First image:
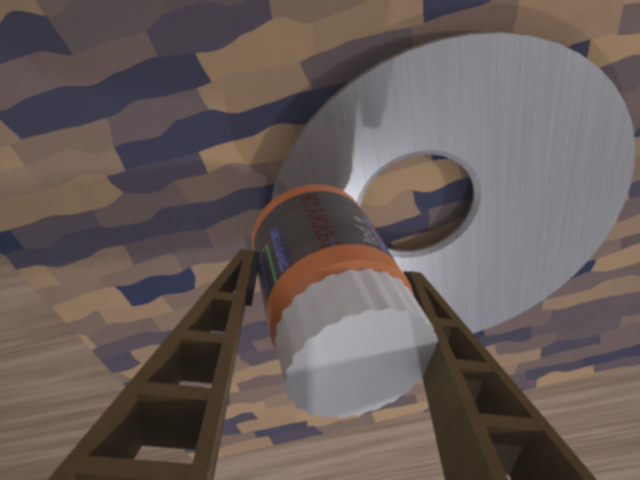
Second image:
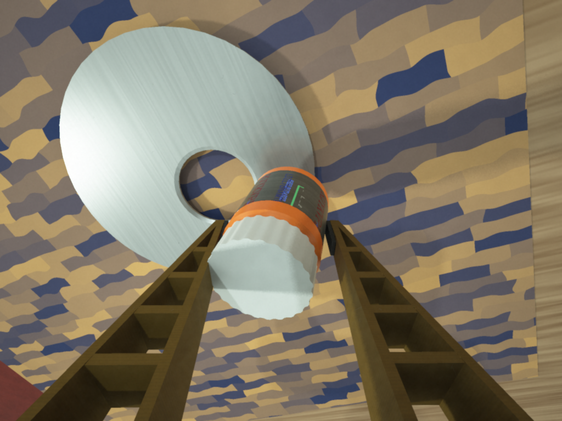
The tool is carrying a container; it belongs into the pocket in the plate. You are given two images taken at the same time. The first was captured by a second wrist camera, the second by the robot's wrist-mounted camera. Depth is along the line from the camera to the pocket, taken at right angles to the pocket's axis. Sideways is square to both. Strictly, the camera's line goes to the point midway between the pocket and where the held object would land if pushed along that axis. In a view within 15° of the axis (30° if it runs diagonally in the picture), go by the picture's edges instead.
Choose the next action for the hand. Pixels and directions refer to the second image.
Tilt the container's back end 6 deg right and 7 deg closer to the camera, pivoting on its leading end. Move the container 35.7 mm left and 17.6 mm farther from the camera. Then guide it straight in.
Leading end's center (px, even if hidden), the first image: (308,232)
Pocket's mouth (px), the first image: (417,208)
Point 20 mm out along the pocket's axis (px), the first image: (435,243)
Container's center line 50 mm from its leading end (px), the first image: (361,362)
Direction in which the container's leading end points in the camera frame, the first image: [-0.24, -0.54, 0.81]
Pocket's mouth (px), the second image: (216,188)
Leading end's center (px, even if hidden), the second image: (290,200)
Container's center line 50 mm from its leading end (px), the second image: (259,279)
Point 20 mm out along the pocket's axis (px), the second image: (203,205)
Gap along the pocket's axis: 16.3 mm
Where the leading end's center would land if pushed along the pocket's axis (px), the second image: (291,186)
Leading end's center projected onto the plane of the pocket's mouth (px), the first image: (305,204)

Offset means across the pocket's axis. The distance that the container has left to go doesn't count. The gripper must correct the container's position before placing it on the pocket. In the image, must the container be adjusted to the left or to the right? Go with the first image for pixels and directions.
To the right

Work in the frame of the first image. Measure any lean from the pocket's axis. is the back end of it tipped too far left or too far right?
right

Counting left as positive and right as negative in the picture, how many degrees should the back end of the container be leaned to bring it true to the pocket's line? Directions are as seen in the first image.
9°
